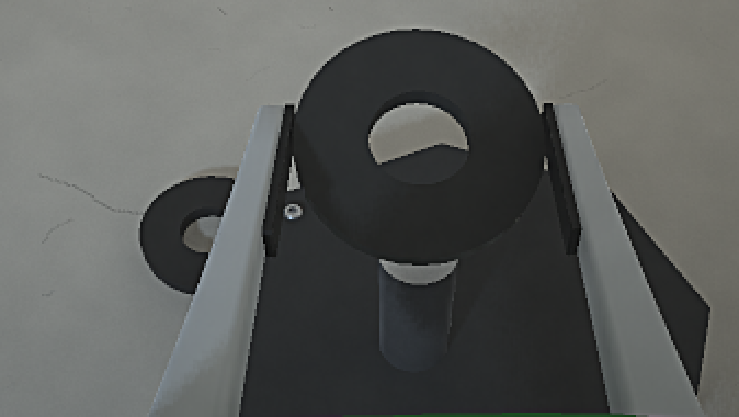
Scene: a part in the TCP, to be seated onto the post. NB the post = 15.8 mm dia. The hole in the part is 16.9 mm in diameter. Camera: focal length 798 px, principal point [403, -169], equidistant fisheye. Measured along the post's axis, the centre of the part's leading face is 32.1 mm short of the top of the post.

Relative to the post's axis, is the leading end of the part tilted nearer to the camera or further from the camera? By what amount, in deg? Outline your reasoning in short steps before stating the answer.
Leading end at [418, 148]
10 mm back along its center line: [423, 124]
If it were straight, that would be at [419, 108]
The difference has a component of 14.3 px nearer to the camera
At about 4.53 px/mm, that's 14.3 / 4.53 = 3.2 mm
Its top leans asin(3.2 / 10) = 19° that way, so its leading end points further from the camera
=> 19 deg further

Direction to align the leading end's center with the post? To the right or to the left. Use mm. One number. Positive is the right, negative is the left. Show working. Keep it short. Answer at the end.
Leading end at [418, 148], post at [418, 251]
Gap along the axis ≈ 32.1 mm
Pushed straight on, it lands at [413, 250]
Its miss has a component of 5.5 px to the left
Scale that way ≈ 5.13 px/mm
Offset = 5.5 / 5.13 = 1.1 mm
=> +1.1
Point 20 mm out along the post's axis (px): [422, 191]
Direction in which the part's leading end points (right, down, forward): [-0.06, 0.70, 0.71]
